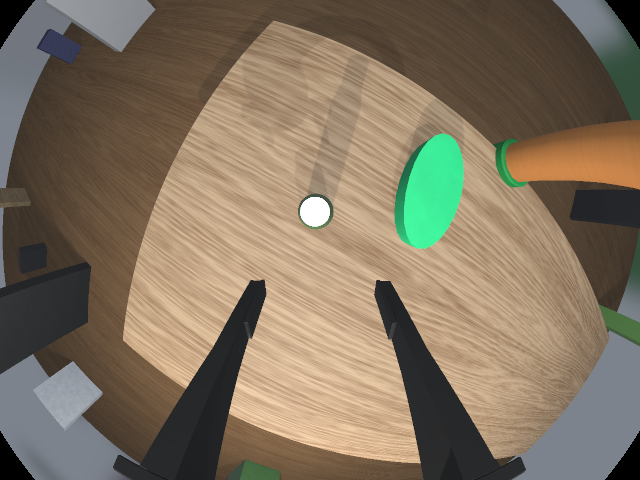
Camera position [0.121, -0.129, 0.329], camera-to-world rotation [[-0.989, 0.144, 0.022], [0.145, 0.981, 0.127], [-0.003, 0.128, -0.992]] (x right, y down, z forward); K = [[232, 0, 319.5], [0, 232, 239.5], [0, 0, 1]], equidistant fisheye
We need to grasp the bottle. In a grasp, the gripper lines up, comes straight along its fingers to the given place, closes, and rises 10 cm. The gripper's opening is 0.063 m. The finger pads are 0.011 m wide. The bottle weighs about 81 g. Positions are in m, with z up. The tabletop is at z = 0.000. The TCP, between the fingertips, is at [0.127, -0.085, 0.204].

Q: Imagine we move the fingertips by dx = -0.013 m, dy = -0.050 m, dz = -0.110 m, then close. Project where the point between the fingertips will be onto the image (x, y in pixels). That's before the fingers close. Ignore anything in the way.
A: [326, 202]

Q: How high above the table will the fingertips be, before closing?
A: 0.094 m

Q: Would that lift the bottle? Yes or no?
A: Yes

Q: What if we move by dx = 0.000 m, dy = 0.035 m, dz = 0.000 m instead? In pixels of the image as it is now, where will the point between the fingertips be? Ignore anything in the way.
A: [328, 339]

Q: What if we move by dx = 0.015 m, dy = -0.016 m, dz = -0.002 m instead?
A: [290, 264]
